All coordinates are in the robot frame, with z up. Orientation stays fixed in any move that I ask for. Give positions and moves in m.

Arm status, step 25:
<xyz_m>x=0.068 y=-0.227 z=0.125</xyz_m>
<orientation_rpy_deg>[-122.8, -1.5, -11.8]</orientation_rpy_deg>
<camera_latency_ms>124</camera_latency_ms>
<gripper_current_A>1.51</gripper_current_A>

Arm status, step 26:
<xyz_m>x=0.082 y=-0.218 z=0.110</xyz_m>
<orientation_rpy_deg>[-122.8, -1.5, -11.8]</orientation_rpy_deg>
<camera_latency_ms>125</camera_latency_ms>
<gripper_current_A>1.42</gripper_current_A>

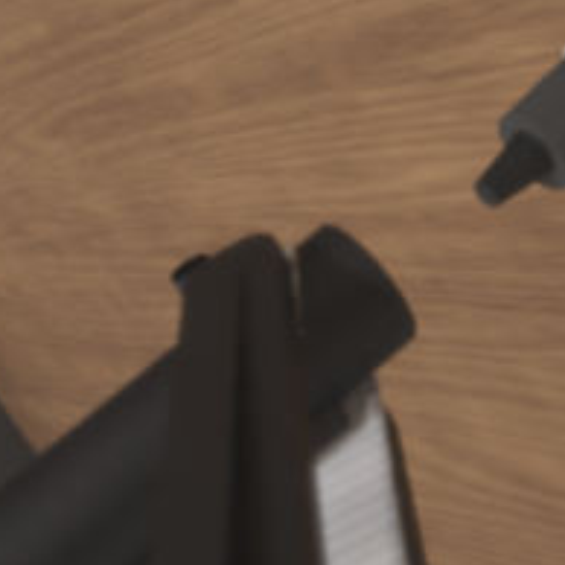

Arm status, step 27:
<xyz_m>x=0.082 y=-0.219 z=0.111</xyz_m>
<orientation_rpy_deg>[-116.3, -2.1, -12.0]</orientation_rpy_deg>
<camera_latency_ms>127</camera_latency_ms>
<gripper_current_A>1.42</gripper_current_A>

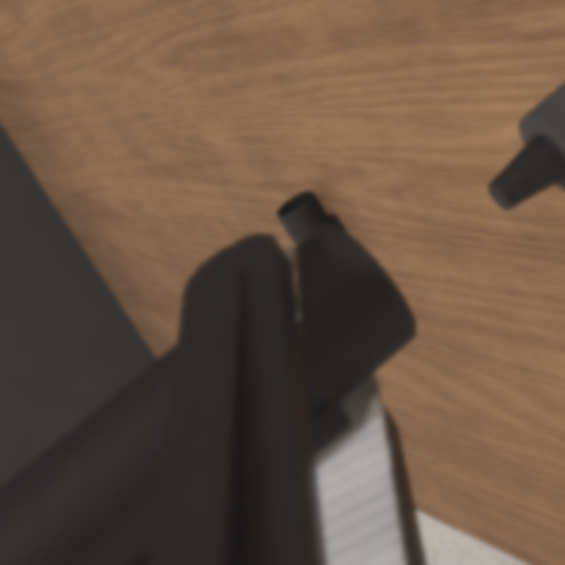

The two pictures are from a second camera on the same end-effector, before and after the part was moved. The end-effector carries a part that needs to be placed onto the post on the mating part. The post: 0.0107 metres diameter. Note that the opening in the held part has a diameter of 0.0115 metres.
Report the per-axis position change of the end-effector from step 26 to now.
x=0.000 y=-0.001 z=0.001
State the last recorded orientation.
[-116.3, -2.1, -12.0]
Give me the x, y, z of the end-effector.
x=0.082 y=-0.219 z=0.111
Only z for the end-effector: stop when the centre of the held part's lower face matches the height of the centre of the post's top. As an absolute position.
x=0.082 y=-0.219 z=0.095
